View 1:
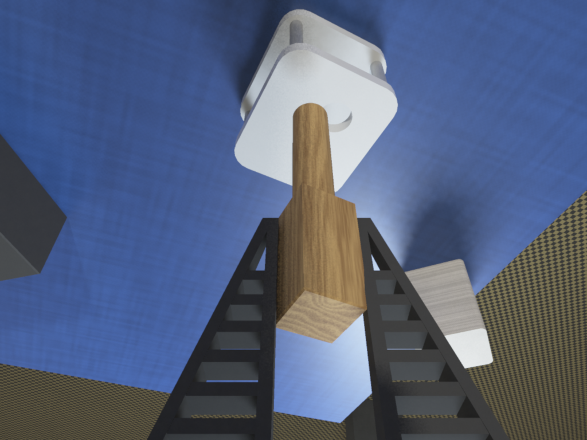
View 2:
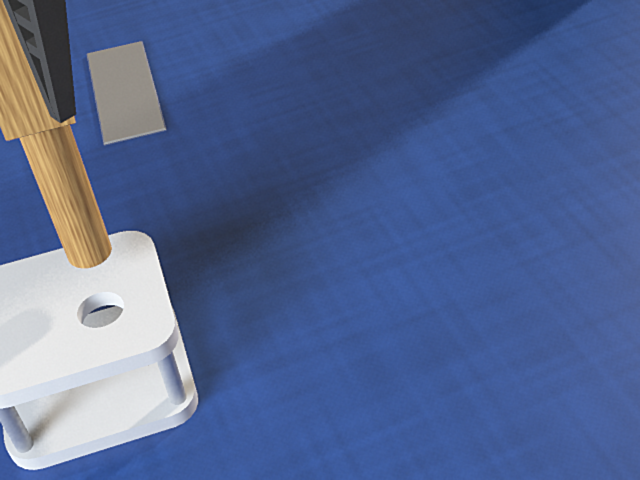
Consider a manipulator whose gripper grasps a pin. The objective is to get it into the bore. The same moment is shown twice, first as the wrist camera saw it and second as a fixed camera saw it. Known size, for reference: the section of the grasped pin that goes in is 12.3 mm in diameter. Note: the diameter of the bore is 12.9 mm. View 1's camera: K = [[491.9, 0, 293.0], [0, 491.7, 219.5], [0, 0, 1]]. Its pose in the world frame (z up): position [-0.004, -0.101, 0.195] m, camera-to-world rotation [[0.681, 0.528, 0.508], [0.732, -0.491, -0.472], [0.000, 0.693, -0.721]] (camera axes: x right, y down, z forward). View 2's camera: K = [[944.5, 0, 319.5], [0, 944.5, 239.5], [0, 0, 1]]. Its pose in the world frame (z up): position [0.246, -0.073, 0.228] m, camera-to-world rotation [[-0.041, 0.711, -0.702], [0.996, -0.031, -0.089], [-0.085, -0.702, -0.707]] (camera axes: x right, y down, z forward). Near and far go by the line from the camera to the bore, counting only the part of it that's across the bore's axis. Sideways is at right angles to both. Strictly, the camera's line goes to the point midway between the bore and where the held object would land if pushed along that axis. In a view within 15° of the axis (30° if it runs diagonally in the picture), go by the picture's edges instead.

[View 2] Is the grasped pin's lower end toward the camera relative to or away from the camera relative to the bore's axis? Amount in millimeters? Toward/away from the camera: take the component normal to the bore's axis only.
Away, 11.5 mm
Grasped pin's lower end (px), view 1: (310, 118)
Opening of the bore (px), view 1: (335, 117)
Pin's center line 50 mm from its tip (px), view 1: (314, 217)
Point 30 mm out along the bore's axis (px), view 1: (340, 167)
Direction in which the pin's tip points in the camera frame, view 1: [0.00, -0.69, 0.72]
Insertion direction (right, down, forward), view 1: [0.00, -0.69, 0.72]
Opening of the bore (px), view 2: (100, 309)
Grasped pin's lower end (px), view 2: (89, 252)
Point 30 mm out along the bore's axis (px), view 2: (70, 232)
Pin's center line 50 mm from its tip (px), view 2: (35, 106)
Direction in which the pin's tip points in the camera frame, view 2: [0.09, 0.70, 0.71]
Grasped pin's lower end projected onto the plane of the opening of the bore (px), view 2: (99, 278)
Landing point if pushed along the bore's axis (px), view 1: (309, 102)
